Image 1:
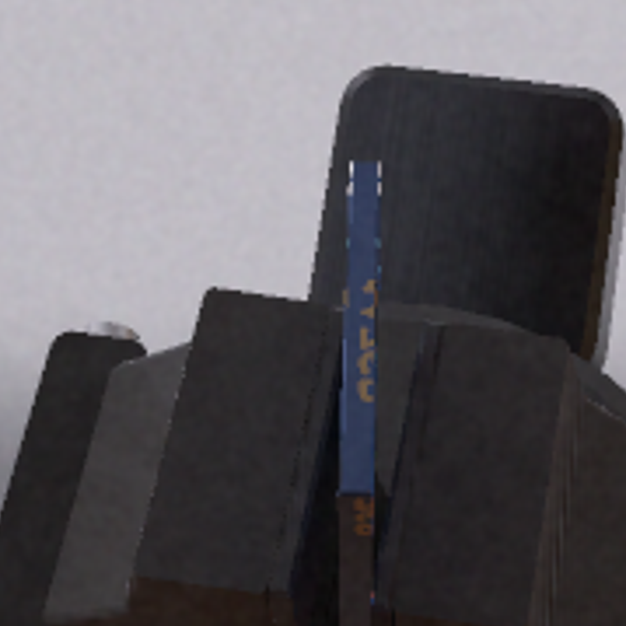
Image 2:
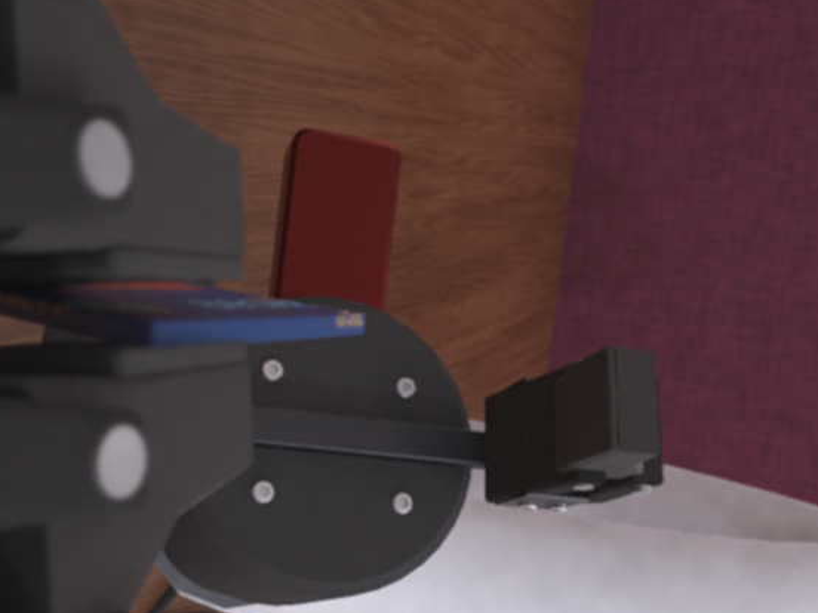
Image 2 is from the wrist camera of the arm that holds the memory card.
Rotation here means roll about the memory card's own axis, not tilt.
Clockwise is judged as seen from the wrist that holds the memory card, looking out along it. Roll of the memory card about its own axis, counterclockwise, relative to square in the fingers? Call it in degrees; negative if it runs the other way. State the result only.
-9.9

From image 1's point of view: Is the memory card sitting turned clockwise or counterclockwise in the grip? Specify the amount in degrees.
Counterclockwise, 9.9°
